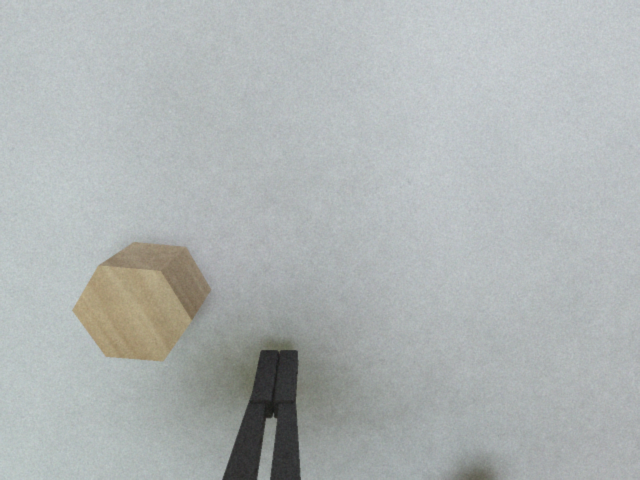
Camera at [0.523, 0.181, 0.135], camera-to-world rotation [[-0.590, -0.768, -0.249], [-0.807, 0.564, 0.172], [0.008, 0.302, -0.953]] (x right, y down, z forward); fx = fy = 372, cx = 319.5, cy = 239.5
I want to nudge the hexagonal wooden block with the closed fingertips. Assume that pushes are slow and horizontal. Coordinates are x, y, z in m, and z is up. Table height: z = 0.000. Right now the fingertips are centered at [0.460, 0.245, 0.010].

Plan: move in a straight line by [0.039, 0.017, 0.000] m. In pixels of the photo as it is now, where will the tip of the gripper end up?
[177, 308]

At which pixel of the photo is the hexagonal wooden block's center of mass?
[148, 299]

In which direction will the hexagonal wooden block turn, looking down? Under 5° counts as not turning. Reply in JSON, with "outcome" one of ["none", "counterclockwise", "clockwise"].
{"outcome": "none"}
